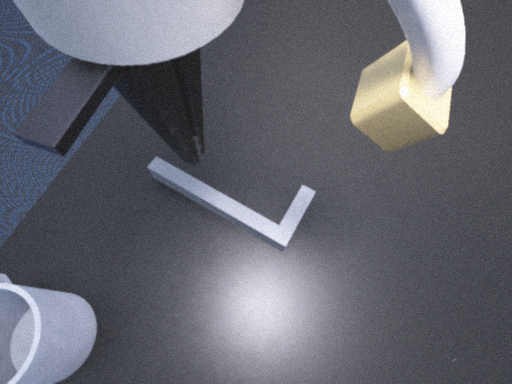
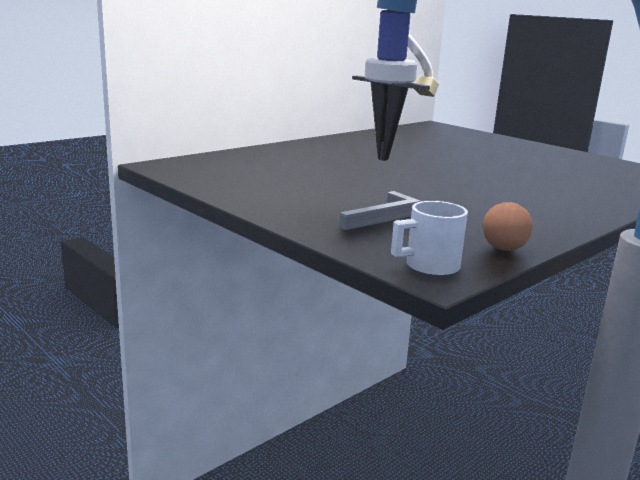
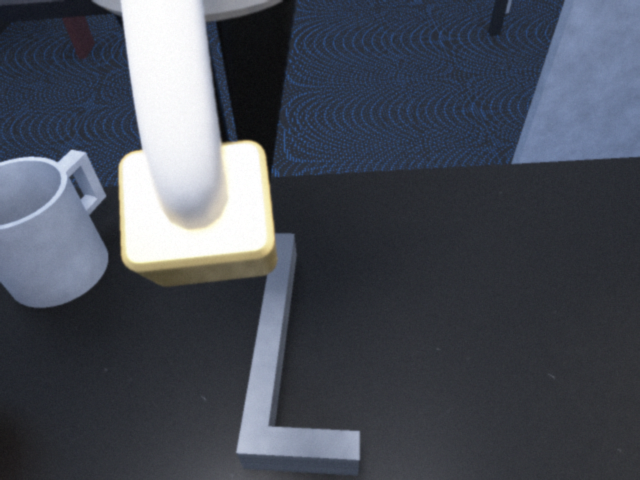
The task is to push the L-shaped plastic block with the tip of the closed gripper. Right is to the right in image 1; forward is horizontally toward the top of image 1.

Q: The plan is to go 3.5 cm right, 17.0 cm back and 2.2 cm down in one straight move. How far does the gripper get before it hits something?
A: All the way
